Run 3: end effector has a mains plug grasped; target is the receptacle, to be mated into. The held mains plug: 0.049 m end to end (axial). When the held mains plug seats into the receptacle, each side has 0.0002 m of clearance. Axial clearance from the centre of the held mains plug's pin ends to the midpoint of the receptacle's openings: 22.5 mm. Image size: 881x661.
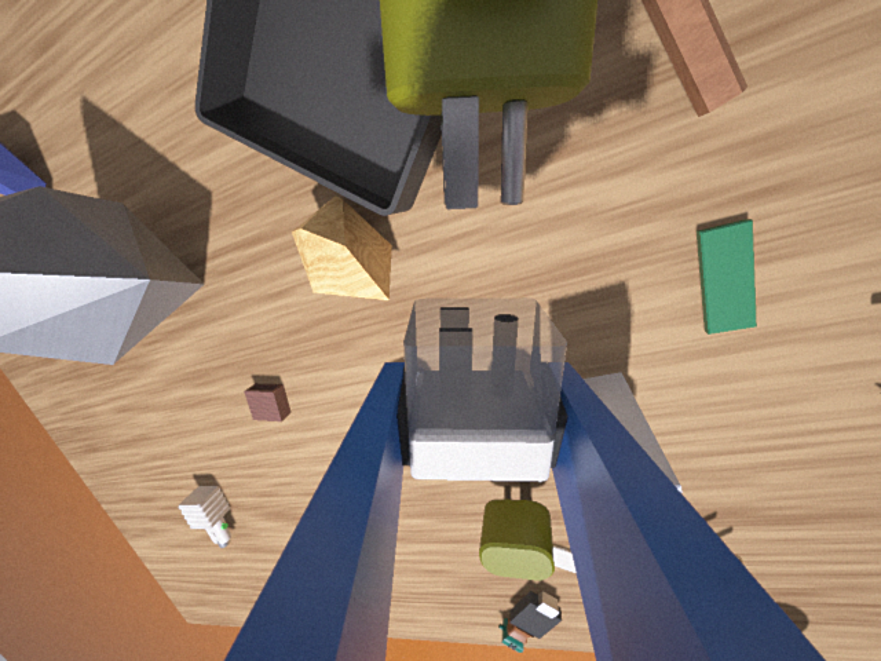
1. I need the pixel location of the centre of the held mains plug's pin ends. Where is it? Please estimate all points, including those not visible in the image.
(484, 205)

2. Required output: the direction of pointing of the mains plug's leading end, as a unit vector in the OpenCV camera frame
[0.05, 0.93, 0.36]

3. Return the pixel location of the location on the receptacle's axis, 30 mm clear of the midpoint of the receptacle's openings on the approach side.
(483, 166)

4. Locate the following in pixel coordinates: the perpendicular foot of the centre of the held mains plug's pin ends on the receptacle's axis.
(482, 208)

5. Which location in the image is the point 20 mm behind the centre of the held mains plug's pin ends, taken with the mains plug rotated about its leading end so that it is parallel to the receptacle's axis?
(487, 95)

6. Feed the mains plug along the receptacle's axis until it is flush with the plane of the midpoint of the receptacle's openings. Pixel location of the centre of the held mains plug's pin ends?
(480, 306)

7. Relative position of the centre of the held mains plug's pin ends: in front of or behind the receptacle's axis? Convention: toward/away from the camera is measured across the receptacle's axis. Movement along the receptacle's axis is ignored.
behind

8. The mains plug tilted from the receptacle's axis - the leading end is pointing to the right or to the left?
right

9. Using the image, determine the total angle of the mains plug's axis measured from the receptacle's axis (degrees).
2 deg
